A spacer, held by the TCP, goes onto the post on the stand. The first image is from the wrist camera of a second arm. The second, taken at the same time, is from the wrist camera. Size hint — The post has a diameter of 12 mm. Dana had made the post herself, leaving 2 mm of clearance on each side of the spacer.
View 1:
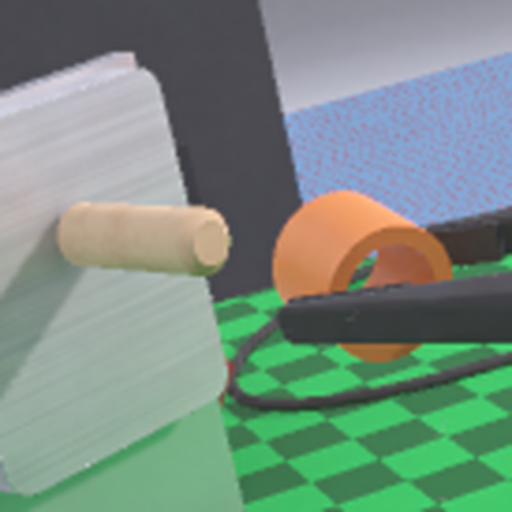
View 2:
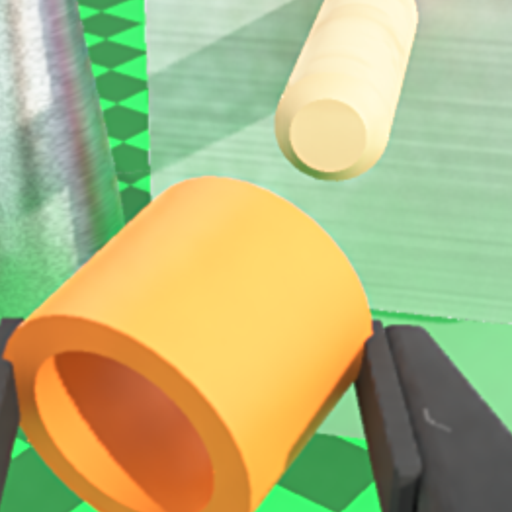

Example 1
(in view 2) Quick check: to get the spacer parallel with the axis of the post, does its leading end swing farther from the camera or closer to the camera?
farther
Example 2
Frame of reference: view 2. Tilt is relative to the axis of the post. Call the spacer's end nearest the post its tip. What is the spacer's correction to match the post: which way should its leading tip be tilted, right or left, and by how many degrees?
Left, 16 degrees
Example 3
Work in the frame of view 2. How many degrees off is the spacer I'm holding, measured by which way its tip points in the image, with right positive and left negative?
16°
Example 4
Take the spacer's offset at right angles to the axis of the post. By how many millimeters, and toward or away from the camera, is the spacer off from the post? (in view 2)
1 mm away from the camera.
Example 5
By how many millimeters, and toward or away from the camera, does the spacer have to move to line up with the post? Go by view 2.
1 mm toward the camera.
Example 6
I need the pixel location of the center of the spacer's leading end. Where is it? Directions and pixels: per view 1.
(333, 257)
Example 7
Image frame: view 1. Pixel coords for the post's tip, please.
(211, 243)
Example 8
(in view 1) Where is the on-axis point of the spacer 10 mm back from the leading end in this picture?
(362, 276)
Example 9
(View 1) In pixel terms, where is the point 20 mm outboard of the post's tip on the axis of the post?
(290, 248)
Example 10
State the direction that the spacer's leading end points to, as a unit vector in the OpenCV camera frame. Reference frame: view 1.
[-0.48, -0.39, 0.79]
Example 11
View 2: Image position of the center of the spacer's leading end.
(253, 293)
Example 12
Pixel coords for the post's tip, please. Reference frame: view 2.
(328, 136)
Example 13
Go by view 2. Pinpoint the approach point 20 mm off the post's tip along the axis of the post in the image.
(296, 226)
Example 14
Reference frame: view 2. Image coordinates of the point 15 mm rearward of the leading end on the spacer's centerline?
(153, 404)
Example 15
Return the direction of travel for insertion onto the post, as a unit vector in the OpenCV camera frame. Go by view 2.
[0.20, -0.59, 0.78]
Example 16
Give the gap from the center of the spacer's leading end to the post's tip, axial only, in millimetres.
32 mm
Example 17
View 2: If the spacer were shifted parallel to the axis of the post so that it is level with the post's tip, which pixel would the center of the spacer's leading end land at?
(311, 137)
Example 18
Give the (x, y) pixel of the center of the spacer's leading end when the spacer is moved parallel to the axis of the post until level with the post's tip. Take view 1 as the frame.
(204, 248)
